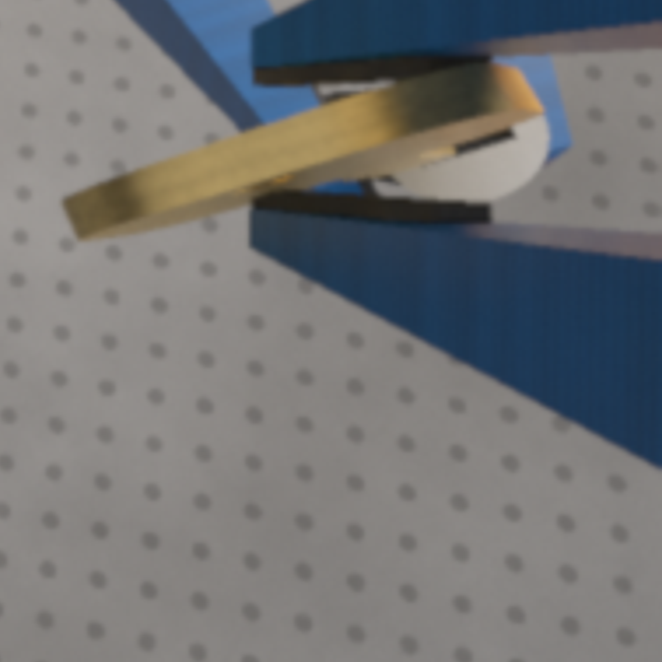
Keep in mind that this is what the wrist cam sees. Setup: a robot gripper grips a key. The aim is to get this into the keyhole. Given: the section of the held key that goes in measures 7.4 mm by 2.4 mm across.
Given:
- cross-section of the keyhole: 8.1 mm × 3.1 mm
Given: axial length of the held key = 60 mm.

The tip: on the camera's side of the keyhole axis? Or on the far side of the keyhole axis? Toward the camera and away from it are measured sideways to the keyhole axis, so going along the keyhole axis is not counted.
camera's side
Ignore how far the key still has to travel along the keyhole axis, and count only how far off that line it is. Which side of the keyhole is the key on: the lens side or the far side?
the lens side
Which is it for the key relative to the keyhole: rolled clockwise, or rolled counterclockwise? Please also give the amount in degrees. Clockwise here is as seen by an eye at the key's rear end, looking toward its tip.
1 degree counterclockwise
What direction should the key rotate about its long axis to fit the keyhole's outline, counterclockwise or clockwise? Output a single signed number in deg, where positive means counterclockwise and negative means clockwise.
-1
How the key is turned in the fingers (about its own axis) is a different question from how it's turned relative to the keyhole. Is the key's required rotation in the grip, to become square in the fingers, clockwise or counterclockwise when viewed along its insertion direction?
Clockwise
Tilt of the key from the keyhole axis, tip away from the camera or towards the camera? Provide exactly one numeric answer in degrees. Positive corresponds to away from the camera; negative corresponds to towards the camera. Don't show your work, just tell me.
27
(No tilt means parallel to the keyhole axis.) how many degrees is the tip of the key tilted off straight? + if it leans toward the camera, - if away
-27°
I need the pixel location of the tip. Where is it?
(410, 156)
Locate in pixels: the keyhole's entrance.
(460, 139)
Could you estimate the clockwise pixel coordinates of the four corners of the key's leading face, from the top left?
(391, 150), (417, 142), (429, 163), (403, 171)
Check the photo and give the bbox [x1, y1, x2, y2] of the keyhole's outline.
[405, 109, 517, 167]
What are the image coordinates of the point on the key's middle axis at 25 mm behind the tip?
(351, 159)
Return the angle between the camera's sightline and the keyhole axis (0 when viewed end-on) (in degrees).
20
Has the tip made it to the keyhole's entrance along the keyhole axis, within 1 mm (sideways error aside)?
yes
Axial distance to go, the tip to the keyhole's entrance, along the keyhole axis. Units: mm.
1 mm
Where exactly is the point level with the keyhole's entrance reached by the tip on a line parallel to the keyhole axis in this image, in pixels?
(407, 156)
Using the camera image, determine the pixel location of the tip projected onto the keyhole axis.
(464, 139)
